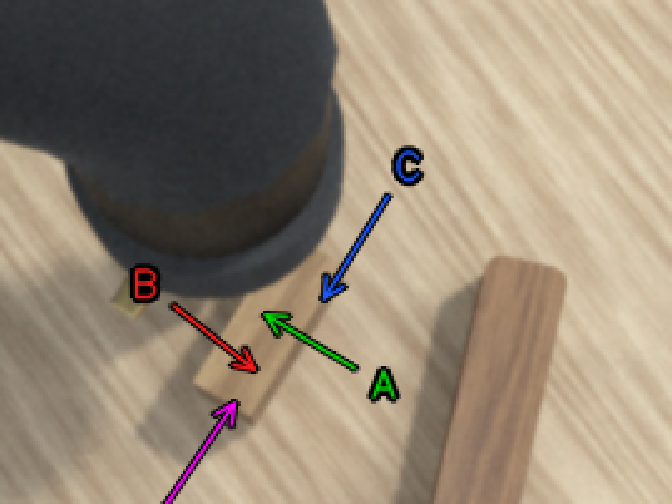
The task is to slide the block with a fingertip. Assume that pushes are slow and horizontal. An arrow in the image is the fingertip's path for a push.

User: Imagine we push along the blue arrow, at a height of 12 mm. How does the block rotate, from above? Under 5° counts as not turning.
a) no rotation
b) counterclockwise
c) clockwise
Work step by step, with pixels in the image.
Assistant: The push goes from (387, 196) to (324, 298).
In the image, it goes mostly down.
The center of mass is at (270, 331).
The push's line passes right of the center of mass.
Pushing down, right of the center of mass, turns it clockwise.
Answer: c
